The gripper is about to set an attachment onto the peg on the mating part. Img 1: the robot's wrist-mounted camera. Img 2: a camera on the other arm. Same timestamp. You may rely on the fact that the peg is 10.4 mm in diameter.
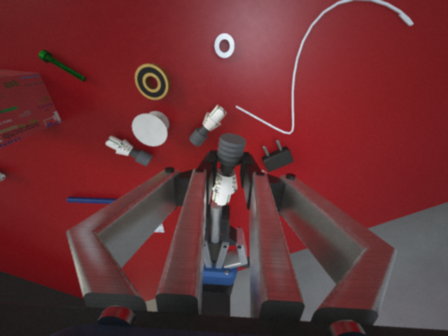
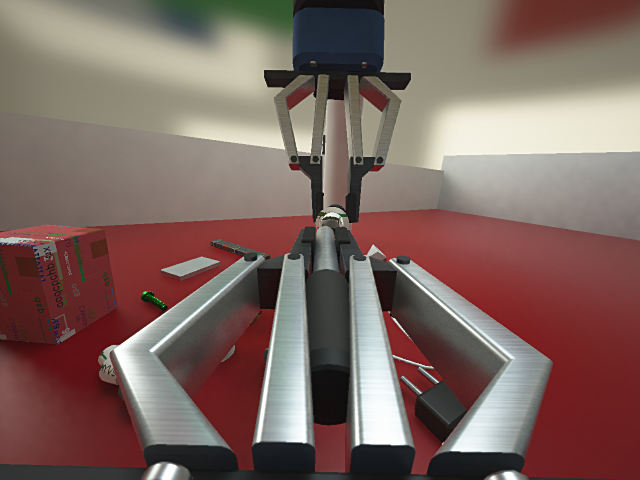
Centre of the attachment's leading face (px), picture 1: (220, 199)
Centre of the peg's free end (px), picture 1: (216, 204)
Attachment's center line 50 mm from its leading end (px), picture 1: (231, 146)
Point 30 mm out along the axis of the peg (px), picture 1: (217, 179)
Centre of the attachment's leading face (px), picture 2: (330, 228)
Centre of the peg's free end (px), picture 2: (325, 234)
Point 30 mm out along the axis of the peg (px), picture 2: (324, 221)
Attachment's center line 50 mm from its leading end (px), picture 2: (334, 216)
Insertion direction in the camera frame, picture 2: [-0.01, 0.33, -0.94]
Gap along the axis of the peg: 8.8 mm
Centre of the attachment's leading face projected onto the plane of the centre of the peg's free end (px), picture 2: (331, 232)
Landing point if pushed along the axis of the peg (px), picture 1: (220, 205)
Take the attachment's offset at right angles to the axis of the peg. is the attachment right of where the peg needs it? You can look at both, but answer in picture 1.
yes
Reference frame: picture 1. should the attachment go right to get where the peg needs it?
no
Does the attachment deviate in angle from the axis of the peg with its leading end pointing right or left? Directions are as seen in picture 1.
Left
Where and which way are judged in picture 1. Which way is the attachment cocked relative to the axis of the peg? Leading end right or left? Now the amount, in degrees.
Left, 6°
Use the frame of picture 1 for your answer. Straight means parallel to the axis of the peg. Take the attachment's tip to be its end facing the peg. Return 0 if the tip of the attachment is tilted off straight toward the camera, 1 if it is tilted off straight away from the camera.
0
